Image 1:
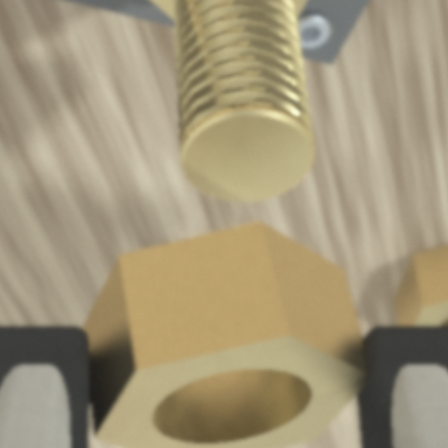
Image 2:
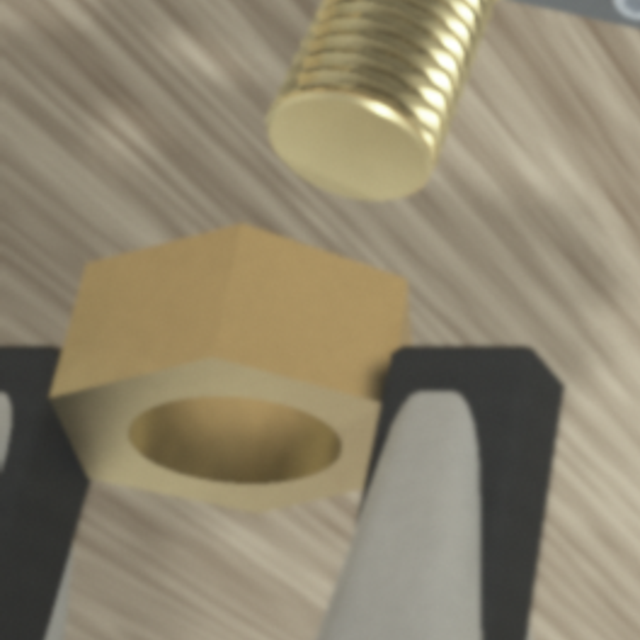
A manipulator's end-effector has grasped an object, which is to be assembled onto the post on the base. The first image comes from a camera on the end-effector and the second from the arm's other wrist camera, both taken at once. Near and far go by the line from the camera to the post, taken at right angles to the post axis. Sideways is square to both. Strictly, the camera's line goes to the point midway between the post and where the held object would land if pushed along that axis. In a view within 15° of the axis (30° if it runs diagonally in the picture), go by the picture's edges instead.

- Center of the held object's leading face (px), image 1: (209, 297)
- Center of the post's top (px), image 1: (247, 160)
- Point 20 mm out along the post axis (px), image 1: (263, 350)
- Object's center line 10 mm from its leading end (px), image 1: (231, 405)
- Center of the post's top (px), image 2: (349, 151)
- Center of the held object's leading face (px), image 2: (262, 312)
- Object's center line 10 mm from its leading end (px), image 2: (238, 439)
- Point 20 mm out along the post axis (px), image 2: (256, 374)
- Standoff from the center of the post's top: 12.4 mm
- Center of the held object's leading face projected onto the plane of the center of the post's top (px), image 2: (318, 181)
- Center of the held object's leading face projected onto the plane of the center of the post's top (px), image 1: (204, 186)

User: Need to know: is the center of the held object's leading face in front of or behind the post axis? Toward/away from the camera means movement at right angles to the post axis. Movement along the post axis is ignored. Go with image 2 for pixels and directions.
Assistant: Behind

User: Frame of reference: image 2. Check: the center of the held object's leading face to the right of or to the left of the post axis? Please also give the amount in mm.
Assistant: Left, 1.1 mm

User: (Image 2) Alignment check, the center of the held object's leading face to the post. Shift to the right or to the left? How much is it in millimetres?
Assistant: Right, 1.1 mm

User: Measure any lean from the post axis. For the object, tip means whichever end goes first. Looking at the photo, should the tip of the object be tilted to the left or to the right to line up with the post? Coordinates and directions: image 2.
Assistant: To the right.

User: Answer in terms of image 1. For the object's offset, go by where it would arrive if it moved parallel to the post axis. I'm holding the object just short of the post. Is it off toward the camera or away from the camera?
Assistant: It's off away from the camera.
